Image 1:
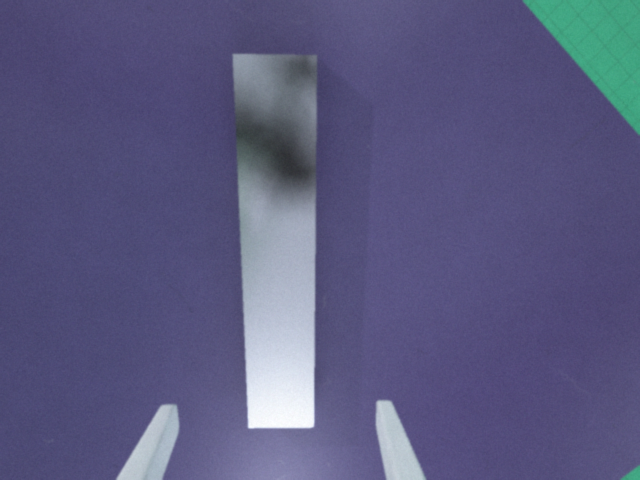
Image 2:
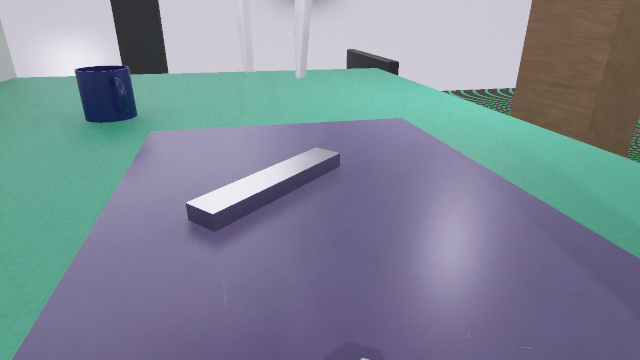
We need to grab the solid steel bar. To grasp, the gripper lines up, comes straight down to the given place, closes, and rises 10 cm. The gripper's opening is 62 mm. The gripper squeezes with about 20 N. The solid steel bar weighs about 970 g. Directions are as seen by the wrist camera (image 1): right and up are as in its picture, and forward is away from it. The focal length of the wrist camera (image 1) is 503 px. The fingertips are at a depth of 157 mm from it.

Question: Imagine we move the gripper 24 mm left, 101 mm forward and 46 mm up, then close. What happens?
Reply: A finger hits the solid steel bar on the way in.

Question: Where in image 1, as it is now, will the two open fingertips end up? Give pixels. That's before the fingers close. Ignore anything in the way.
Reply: [186, 257] and [307, 256]

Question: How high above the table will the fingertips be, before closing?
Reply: 7 mm
